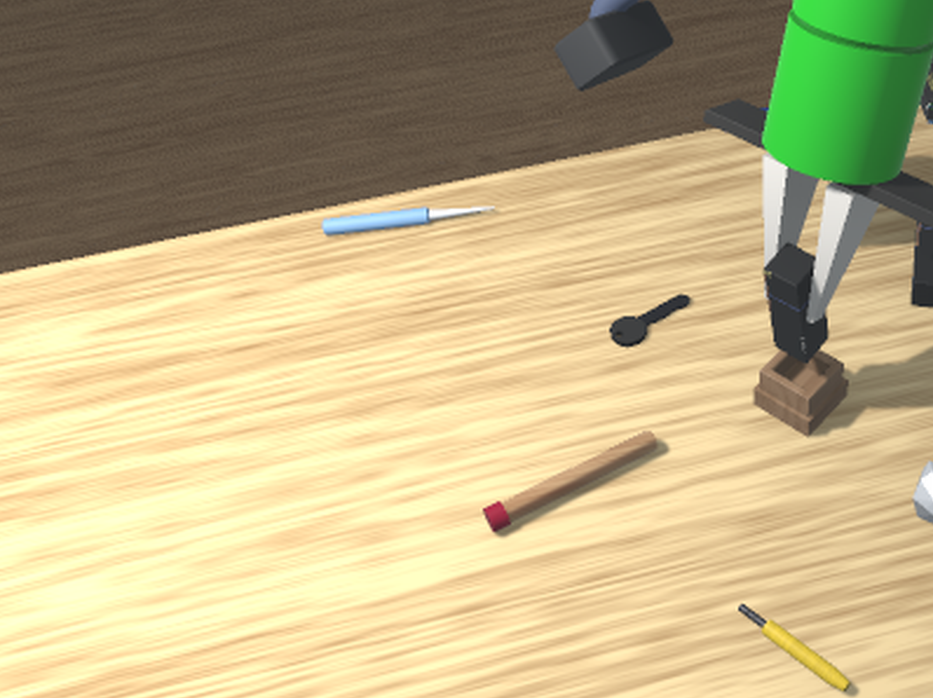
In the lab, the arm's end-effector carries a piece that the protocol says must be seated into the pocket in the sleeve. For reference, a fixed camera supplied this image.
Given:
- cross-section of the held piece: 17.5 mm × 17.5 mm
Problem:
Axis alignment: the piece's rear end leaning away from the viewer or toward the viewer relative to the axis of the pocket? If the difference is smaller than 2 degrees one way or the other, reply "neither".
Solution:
toward

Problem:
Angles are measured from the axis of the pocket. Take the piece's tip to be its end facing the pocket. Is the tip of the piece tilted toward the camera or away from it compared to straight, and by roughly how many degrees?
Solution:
Away from the camera, 7°

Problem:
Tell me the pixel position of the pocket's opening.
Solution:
[801, 366]

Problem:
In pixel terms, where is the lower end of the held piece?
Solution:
[801, 342]

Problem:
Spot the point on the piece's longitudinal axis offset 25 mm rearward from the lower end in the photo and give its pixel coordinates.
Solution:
[797, 310]

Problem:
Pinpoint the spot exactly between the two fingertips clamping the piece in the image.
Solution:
[792, 309]

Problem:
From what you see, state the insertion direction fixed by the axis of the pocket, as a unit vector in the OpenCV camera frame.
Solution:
[0.06, 0.72, 0.69]

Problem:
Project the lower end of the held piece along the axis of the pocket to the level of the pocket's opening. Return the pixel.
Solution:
[800, 363]
